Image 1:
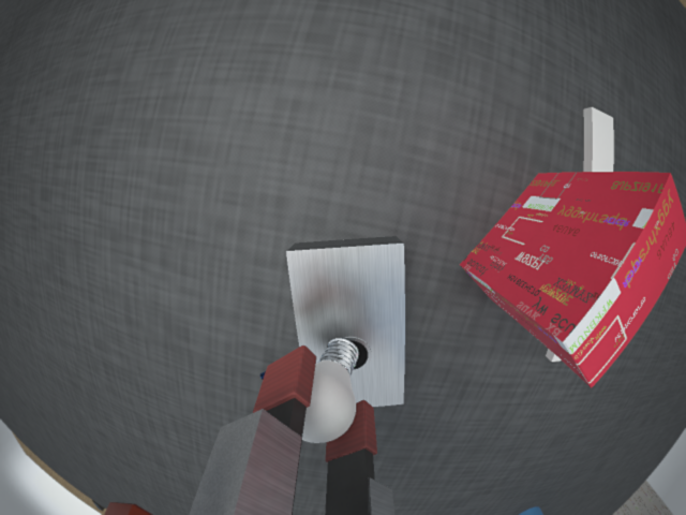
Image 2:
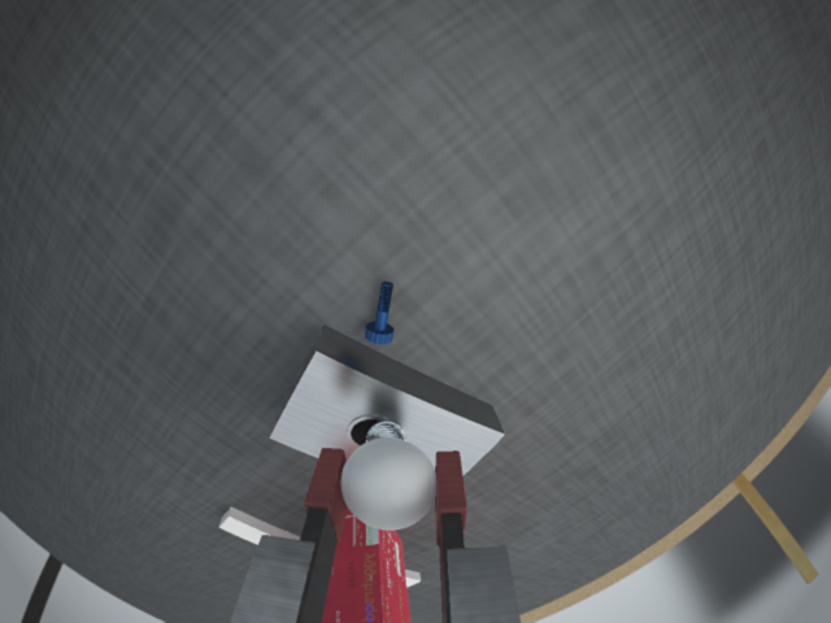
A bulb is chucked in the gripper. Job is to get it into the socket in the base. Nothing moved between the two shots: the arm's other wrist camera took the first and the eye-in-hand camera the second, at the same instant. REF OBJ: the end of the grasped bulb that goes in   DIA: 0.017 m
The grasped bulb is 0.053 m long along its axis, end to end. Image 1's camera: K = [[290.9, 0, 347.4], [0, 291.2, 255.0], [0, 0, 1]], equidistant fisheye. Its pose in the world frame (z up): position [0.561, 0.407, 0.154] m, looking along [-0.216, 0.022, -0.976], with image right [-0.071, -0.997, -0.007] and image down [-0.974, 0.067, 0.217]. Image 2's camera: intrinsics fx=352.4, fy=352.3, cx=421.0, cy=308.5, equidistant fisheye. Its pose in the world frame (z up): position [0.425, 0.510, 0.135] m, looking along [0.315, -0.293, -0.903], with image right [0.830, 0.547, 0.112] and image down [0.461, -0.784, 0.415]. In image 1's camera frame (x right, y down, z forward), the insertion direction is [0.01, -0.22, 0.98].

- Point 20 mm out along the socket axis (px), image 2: (372, 468)
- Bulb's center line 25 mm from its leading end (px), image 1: (326, 386)
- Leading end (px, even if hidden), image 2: (386, 438)
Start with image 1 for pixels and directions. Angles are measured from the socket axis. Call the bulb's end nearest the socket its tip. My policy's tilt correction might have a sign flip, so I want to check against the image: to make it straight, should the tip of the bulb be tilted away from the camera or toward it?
The tip should be tilted away from the camera.
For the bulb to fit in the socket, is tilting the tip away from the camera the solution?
Yes
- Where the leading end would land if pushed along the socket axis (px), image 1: (343, 347)
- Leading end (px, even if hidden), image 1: (343, 350)
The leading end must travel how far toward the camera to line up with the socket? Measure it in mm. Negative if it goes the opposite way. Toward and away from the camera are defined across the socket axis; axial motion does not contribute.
-4.9
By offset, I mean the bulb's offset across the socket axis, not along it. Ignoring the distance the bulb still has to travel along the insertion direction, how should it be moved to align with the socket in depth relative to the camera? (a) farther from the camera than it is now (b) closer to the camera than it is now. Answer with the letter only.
a
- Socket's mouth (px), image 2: (371, 434)
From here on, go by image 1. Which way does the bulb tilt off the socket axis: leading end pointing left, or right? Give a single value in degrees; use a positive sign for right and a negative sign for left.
16
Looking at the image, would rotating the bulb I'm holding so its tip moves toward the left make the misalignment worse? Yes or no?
No
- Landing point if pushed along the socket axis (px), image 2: (386, 433)
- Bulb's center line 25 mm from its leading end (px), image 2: (388, 466)
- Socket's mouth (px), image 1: (350, 355)
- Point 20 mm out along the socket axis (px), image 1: (350, 378)
